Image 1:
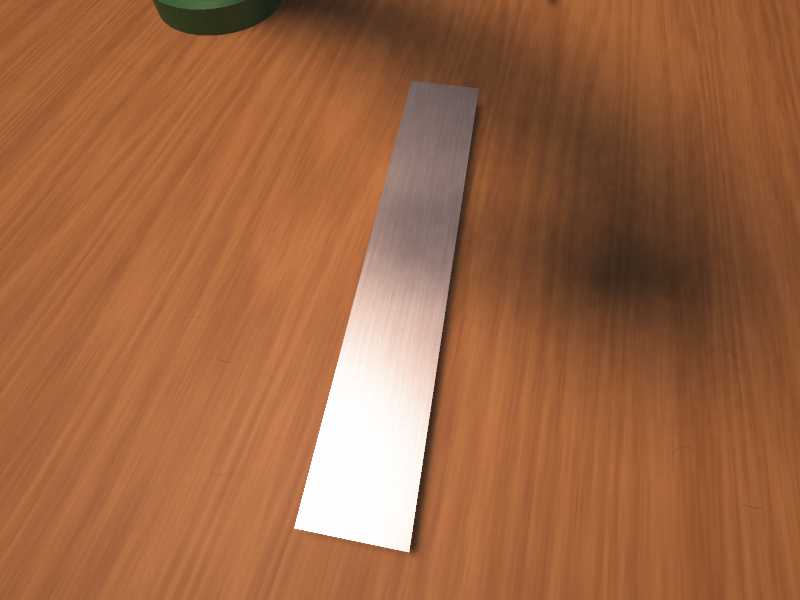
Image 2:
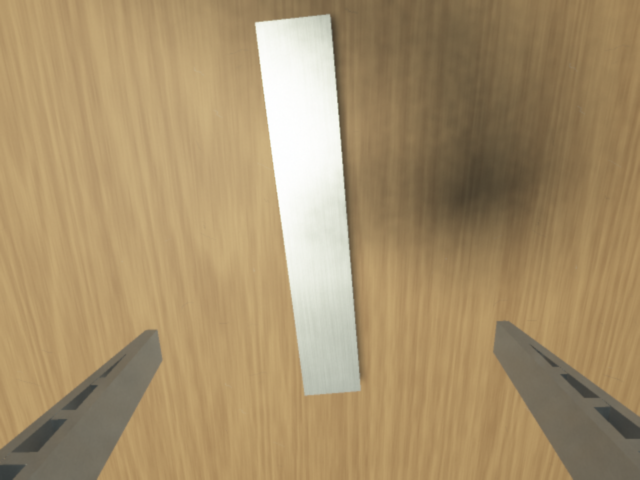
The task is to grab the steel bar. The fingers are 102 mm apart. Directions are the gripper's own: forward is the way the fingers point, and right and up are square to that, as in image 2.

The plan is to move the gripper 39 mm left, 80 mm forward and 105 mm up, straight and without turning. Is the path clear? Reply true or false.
true
